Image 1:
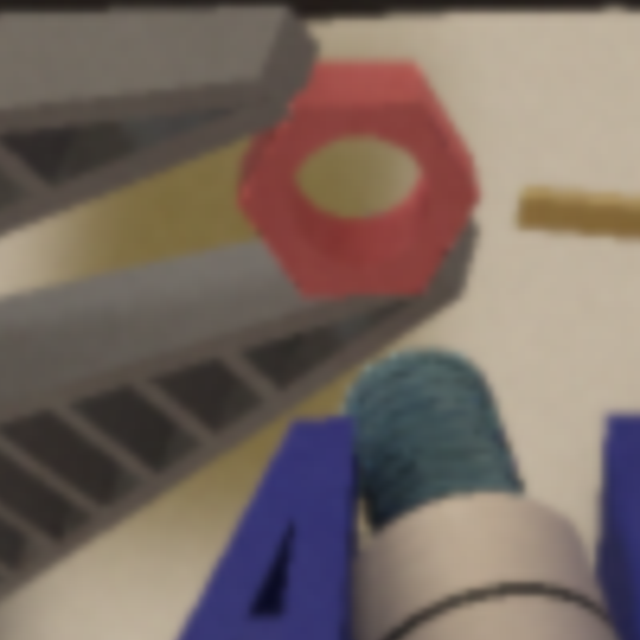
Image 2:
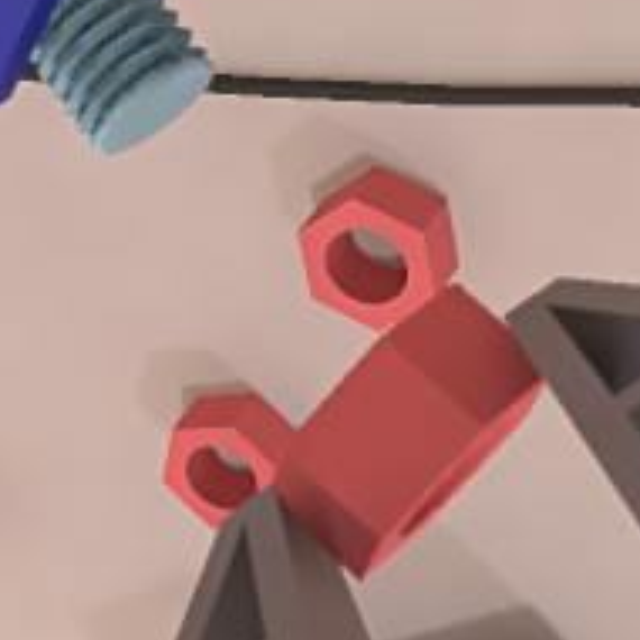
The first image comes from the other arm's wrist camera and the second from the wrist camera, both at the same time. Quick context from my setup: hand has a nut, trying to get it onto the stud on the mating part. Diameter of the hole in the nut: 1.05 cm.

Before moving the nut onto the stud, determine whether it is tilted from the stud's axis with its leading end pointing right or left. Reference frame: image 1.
left
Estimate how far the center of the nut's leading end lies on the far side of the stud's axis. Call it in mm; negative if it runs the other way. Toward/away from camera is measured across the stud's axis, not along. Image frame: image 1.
0.0
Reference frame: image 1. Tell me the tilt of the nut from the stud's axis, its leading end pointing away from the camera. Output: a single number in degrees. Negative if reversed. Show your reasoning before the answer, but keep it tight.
Leading end at (360, 202)
10 mm back along its center line: (356, 150)
If it were straight, that would be at (340, 132)
The difference has a component of 20.4 px away from the camera
At about 10.7 px/mm, that's 20.4 / 10.7 = 1.9 mm
Its rear end leans asin(1.9 / 10) = 11° that way, so its leading end points toward the camera
Final answer: -11
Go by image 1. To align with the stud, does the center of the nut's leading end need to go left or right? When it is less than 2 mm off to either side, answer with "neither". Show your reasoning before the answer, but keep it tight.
Leading end at (360, 202), stud at (416, 402)
Gap along the axis ≈ 23.0 mm
Pushed straight on, it lands at (415, 402)
Its miss has a component of 0.8 px left
Scale that way ≈ 15.46 px/mm
Offset = 0.8 / 15.46 = 0.1 mm
Final answer: neither
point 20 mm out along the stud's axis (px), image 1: (367, 225)
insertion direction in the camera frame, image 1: [0.20, 0.67, -0.71]
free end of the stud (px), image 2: (156, 111)
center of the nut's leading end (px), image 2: (357, 389)
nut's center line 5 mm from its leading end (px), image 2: (415, 441)
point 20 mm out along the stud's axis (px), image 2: (331, 352)
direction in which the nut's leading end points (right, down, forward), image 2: [-0.70, -0.68, 0.24]
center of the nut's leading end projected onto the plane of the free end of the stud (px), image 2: (156, 111)
